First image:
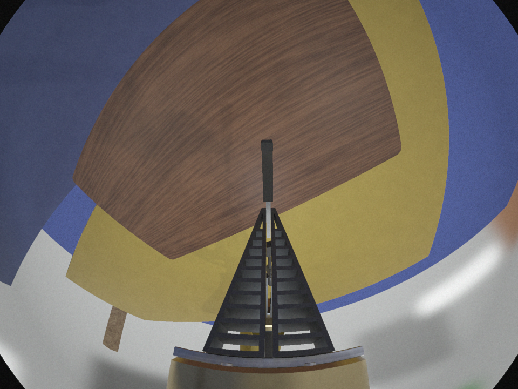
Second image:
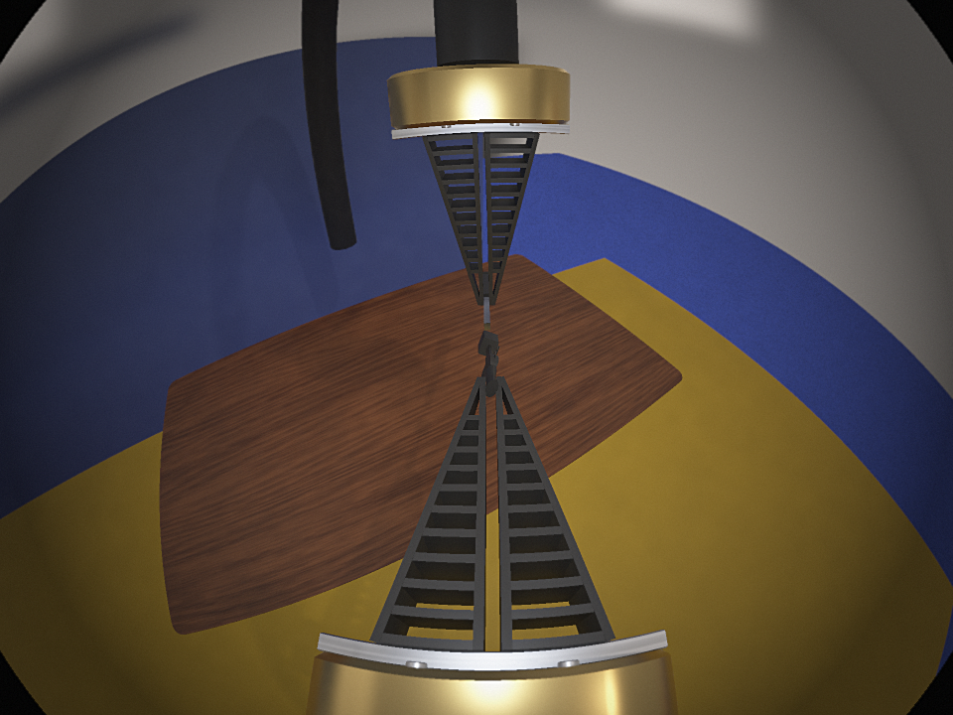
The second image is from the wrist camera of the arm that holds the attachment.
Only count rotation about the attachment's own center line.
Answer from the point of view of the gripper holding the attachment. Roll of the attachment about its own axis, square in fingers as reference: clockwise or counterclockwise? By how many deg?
Clockwise, 21°
